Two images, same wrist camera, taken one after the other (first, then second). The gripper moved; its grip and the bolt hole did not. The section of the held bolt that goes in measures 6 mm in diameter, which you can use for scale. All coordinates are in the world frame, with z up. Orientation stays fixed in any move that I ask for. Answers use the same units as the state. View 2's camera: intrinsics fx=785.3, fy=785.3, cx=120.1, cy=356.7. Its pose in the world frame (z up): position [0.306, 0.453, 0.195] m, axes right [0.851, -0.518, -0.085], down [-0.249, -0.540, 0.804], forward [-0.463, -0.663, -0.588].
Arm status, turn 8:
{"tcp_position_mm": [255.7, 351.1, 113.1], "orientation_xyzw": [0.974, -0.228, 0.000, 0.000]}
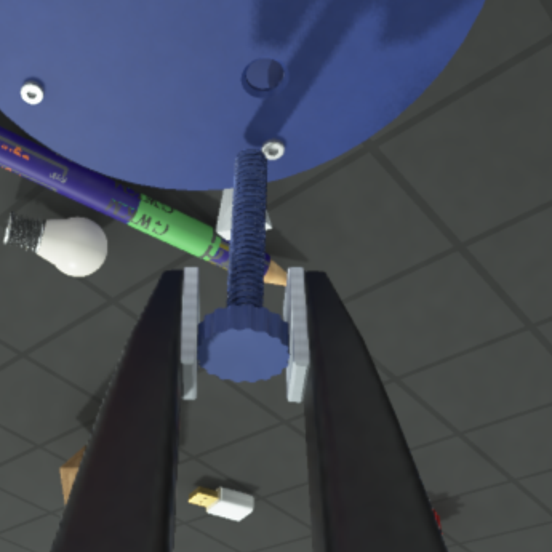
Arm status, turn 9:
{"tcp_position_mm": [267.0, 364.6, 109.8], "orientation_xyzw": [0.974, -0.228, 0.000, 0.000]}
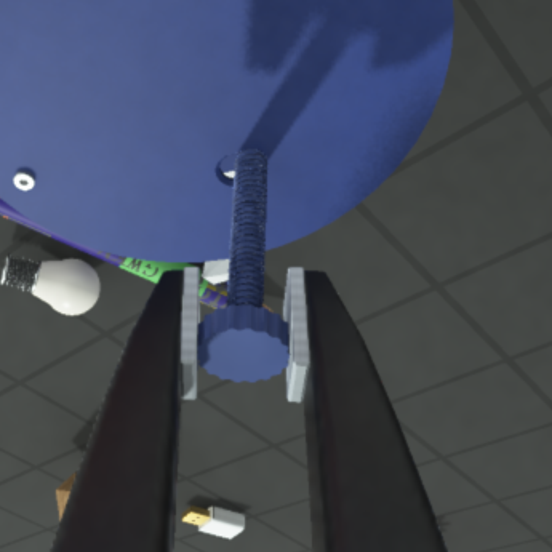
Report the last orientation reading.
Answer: [0.974, -0.228, 0.000, 0.000]

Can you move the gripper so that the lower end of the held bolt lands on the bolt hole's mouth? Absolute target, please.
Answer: [263.6, 363.3, 109.5]
